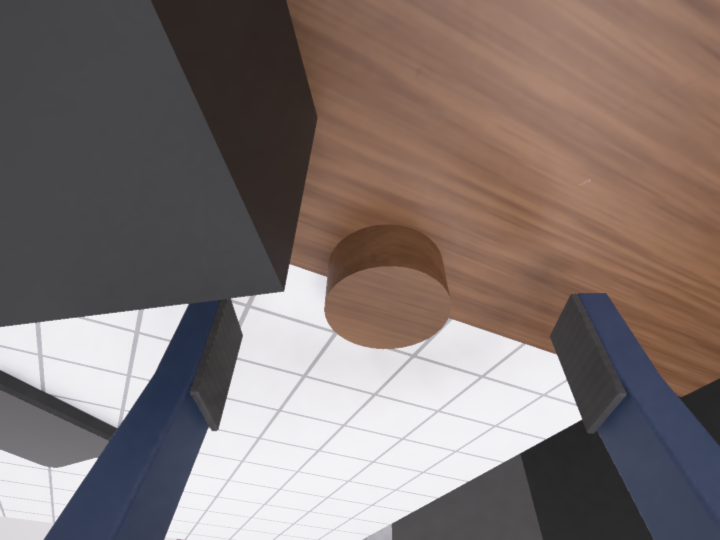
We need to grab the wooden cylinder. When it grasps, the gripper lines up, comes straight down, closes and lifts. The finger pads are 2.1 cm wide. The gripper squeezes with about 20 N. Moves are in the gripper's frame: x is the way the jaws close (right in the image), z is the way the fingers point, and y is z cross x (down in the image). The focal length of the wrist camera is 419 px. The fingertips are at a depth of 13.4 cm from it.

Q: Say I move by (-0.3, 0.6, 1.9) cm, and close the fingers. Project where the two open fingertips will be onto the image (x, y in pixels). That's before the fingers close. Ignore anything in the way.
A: (243, 285) and (526, 285)

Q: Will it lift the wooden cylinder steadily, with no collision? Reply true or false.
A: true

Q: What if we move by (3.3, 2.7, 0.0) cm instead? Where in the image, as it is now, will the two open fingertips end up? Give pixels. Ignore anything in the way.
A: (342, 363) and (626, 364)

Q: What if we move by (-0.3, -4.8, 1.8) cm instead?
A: (202, 150) and (582, 149)

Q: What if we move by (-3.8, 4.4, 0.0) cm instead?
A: (164, 386) and (425, 387)
